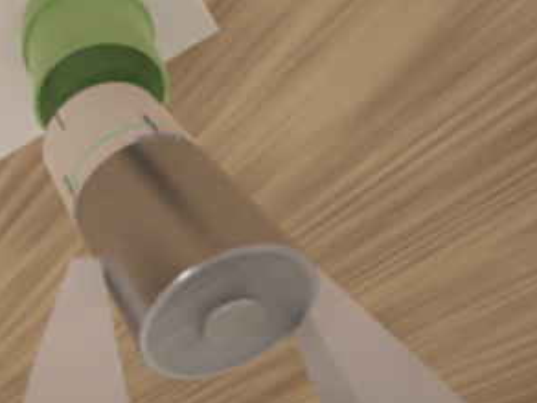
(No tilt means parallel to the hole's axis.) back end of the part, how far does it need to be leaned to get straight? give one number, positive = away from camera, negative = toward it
+5°
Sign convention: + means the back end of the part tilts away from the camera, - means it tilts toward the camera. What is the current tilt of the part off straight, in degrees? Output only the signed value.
-5
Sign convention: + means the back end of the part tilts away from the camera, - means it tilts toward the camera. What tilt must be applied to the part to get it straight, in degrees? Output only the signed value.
+5
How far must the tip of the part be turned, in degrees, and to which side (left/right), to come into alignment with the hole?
13 degrees, right
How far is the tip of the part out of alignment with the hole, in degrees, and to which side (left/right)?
13 degrees, left
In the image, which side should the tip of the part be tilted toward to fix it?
Right
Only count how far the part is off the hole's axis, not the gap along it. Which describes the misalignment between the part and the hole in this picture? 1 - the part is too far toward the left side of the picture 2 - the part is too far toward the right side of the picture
1
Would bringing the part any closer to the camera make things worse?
No
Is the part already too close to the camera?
No
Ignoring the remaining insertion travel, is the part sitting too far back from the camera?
Yes.
